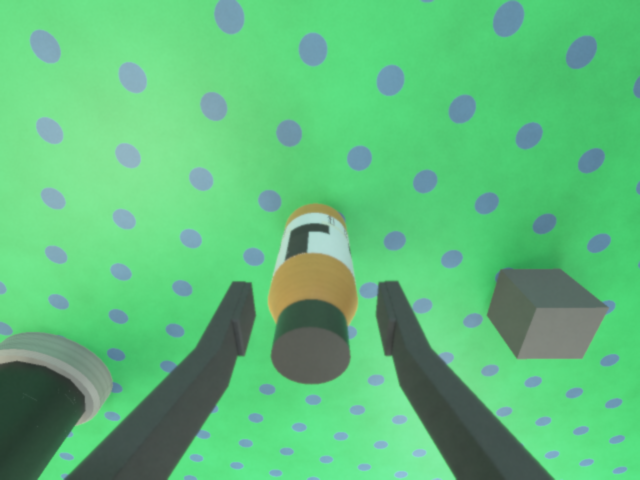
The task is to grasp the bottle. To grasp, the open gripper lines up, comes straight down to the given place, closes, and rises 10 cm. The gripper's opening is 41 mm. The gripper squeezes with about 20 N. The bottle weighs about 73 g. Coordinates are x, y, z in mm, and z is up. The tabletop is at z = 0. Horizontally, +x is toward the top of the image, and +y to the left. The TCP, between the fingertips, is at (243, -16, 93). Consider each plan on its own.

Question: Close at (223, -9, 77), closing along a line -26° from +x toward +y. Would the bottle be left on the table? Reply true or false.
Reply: false

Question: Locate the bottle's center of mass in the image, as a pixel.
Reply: (314, 271)

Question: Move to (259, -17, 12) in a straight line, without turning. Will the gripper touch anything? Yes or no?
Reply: No

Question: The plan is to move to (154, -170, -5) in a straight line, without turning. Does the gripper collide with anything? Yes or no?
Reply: Yes
